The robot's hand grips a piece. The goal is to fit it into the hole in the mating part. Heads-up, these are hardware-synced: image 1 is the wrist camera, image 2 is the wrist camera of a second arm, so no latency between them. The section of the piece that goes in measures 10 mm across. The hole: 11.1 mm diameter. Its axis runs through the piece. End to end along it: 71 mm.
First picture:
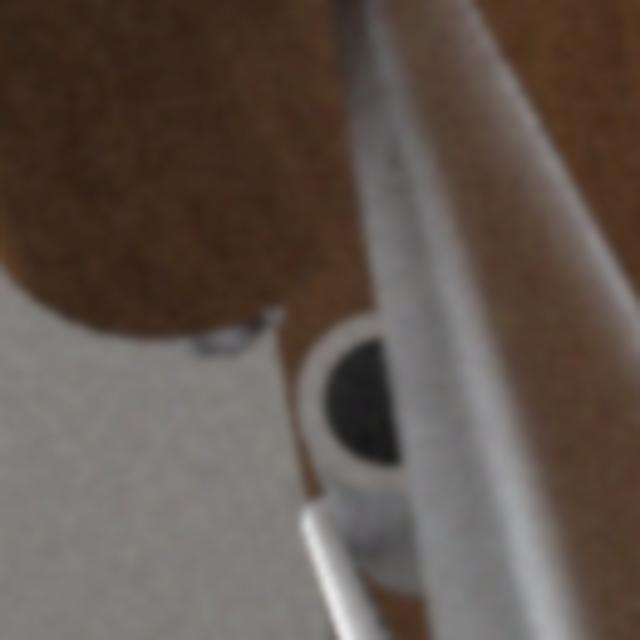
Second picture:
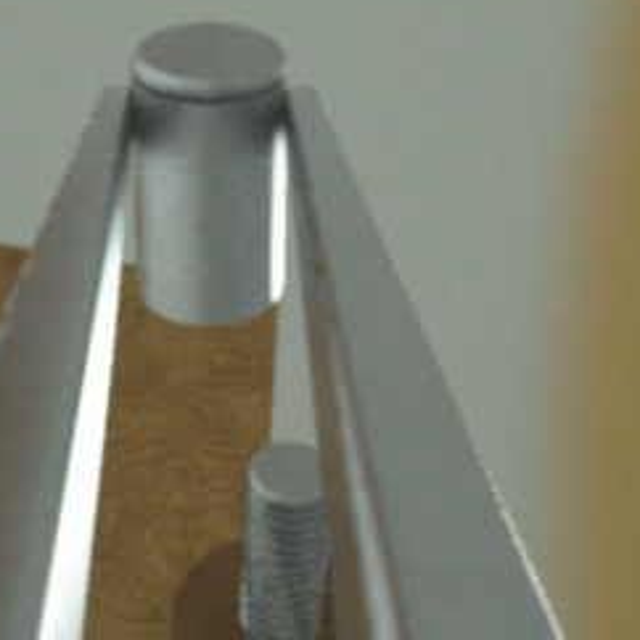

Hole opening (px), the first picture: (389, 400)
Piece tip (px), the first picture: (219, 297)
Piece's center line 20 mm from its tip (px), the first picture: (176, 168)
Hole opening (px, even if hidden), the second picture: (208, 281)
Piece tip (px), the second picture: (291, 469)
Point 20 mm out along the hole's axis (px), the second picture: (208, 431)
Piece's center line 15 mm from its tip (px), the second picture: (284, 568)
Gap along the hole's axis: 26.7 mm
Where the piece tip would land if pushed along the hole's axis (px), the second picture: (298, 273)
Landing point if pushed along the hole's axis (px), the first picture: (276, 434)

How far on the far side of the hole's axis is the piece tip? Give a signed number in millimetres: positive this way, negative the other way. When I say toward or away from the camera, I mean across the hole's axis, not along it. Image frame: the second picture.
1.8

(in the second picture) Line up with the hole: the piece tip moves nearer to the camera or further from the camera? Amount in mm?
Nearer, 1.8 mm

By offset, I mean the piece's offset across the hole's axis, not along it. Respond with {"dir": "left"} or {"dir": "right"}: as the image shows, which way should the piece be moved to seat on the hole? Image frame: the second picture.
{"dir": "left"}

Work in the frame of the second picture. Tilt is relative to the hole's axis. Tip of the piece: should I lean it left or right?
Left.

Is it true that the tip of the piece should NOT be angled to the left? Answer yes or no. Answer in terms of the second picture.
no

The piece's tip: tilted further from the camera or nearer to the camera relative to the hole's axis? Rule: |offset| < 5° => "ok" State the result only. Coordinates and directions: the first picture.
ok

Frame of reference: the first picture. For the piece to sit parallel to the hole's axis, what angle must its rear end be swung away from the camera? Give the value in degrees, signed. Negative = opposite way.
1

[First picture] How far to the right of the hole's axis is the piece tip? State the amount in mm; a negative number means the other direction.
-9.7
